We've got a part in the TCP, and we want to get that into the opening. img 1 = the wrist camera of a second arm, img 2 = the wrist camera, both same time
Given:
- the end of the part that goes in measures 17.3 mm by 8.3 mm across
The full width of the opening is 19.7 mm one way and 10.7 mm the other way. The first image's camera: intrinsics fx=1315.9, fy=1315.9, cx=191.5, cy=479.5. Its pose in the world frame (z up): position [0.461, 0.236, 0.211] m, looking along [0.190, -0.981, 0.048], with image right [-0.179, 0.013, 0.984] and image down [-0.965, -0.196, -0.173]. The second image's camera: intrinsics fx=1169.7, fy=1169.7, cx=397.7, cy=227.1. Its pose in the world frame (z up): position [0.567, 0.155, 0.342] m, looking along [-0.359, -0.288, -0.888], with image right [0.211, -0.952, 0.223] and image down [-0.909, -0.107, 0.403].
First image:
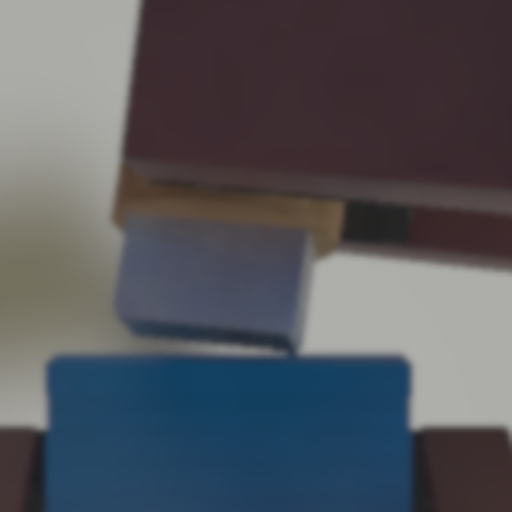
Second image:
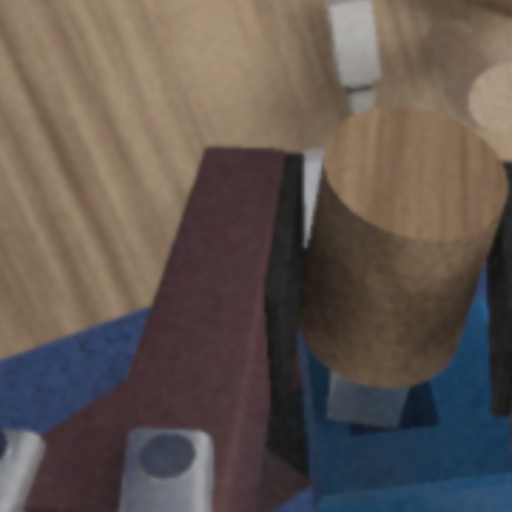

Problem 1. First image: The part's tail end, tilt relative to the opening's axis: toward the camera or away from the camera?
Away
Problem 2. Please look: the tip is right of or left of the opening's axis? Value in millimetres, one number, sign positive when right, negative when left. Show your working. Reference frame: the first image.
Tip at (208, 335), opening at (198, 355)
Gap along the axis ≈ 1.8 mm
Pushed straight in, it lands at (208, 354)
Its miss has a component of 10.2 px right
Scale that way ≈ 10.32 px/mm
Offset = 10.2 / 10.32 = 1.0 mm
=> 1.0
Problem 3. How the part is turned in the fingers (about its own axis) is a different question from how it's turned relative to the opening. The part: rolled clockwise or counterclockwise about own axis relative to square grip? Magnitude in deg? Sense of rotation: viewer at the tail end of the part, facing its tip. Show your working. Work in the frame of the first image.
Across its tip, its midline runs from (125, 326) to (293, 344)
Square in the fingers, that would run from (125, 326) to (293, 344)
So it's rolled about 0°
=> 0 deg
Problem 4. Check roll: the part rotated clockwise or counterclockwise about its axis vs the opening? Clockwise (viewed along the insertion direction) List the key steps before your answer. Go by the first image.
Across its tip, its midline runs from (125, 326) to (293, 344)
Matched to the opening, that would run from (123, 323) to (293, 347)
So it's rolled about 9° clockwise
=> Clockwise
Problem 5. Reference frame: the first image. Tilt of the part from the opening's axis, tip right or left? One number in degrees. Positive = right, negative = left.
-8
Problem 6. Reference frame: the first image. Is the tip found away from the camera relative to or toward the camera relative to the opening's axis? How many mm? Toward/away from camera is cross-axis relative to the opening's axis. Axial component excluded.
Toward, 2.5 mm
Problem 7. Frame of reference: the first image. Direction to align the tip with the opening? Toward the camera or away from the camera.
Away
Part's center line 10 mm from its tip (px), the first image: (223, 234)
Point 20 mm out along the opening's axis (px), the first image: (198, 147)
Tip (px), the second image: (364, 371)
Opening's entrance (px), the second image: (384, 375)
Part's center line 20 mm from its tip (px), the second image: (394, 254)
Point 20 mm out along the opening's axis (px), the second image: (379, 244)
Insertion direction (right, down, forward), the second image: [0.02, 0.82, 0.57]
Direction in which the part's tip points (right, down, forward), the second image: [-0.19, 0.74, 0.65]
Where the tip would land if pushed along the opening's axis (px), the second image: (365, 383)
